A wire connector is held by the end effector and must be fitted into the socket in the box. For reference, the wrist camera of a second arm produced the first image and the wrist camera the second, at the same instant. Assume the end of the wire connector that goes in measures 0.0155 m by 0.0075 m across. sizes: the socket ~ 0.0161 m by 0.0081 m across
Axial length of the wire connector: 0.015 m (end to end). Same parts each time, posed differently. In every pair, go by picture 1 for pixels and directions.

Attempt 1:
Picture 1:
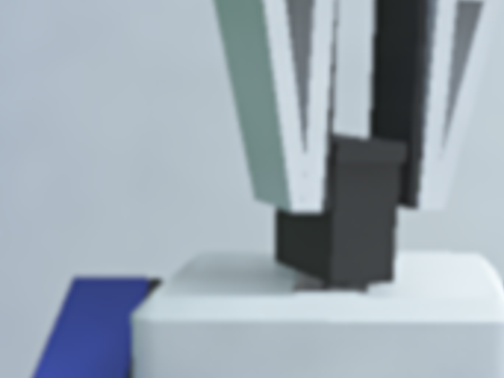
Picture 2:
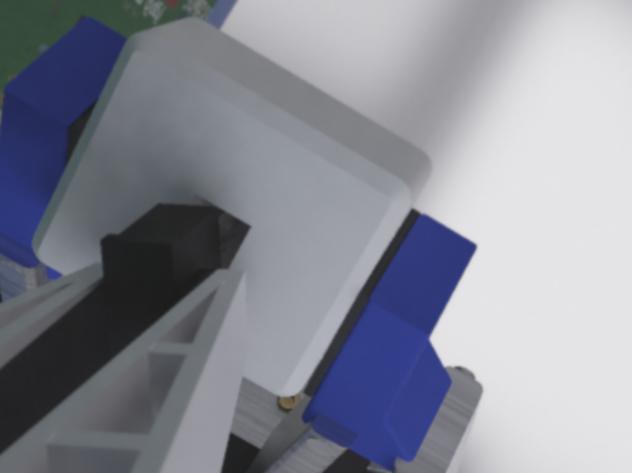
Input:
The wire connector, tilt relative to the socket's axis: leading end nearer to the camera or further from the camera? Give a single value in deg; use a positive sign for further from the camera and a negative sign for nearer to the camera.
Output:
0.3

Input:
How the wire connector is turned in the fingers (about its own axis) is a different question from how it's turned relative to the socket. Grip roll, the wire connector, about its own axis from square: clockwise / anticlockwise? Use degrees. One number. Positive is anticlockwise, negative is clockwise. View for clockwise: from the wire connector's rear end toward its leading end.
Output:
0.0

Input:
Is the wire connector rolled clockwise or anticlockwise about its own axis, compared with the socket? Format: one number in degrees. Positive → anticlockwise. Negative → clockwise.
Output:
28.3

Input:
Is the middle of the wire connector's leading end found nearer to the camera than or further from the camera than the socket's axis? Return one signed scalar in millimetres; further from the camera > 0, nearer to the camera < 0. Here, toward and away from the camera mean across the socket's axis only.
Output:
0.0
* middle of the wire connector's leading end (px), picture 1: [331, 273]
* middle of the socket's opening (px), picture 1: [333, 279]
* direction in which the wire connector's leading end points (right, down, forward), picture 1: [-0.05, 0.97, 0.23]

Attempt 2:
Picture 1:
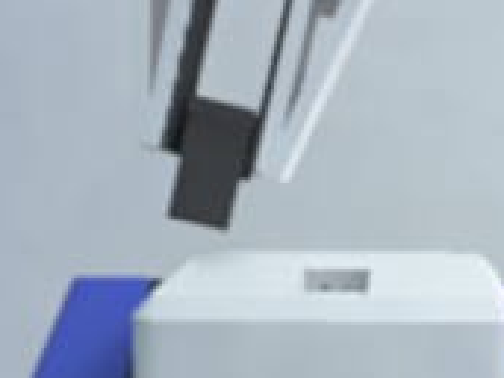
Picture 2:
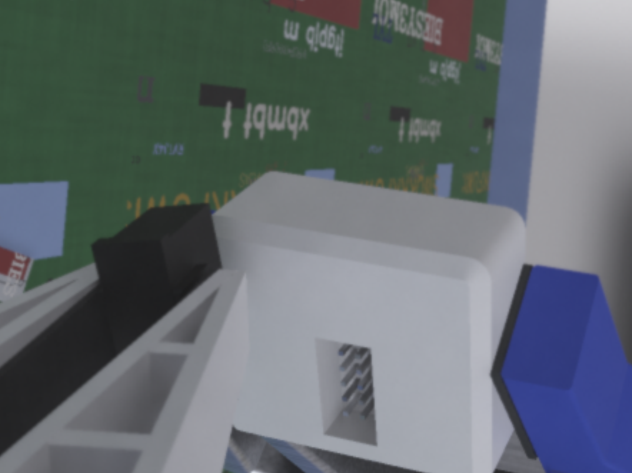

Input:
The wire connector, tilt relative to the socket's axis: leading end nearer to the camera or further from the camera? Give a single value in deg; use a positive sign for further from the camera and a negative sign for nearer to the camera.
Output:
-6.7

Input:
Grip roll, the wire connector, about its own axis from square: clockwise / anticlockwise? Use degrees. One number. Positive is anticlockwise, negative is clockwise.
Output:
8.0

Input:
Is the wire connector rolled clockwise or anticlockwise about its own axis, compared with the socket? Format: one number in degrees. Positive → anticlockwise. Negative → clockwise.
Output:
8.0

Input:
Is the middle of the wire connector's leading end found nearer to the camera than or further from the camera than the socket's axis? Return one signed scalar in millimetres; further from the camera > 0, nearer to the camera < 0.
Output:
20.9
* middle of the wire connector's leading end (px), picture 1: [197, 224]
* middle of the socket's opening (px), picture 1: [333, 279]
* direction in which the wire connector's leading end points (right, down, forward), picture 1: [-0.24, 0.97, 0.08]

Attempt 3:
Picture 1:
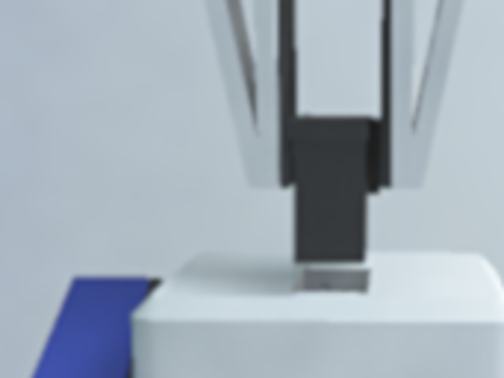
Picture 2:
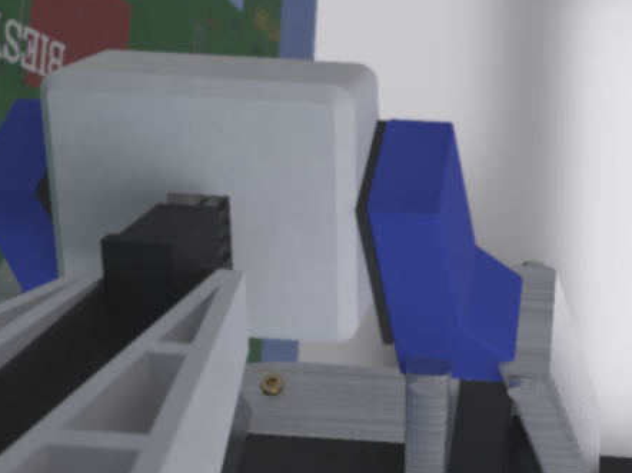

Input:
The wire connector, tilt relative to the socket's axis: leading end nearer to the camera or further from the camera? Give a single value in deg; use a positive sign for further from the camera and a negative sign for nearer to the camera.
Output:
0.0

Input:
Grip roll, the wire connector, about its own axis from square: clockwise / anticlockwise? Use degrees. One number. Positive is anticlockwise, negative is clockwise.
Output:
0.0

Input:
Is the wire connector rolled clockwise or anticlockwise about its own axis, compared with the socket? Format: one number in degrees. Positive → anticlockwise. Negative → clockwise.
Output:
0.0

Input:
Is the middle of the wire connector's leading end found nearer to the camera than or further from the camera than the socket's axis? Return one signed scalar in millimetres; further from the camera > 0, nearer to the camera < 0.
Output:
0.0
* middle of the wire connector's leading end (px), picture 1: [333, 254]
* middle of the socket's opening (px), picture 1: [333, 279]
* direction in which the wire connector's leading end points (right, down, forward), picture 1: [-0.01, 0.97, 0.23]

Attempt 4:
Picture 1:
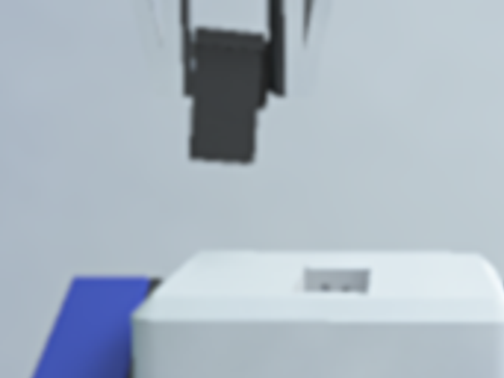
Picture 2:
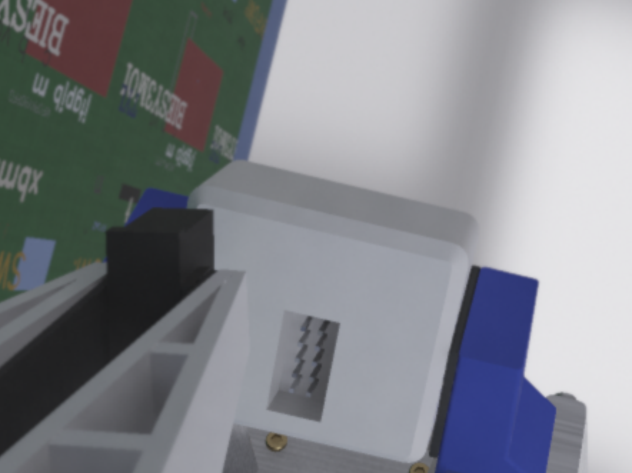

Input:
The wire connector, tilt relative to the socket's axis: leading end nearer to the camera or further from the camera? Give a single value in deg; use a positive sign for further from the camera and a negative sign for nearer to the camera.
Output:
-4.9

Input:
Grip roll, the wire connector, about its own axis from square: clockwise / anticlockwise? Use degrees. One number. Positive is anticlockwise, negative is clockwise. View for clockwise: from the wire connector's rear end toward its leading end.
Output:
0.2

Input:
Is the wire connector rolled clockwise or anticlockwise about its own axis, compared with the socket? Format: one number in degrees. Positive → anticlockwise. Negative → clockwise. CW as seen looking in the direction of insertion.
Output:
10.7

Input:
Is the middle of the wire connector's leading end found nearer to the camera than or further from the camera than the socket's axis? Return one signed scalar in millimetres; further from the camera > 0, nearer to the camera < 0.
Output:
18.0
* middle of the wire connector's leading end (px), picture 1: [220, 162]
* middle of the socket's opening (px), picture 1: [333, 279]
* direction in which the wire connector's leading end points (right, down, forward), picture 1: [-0.08, 0.99, 0.14]
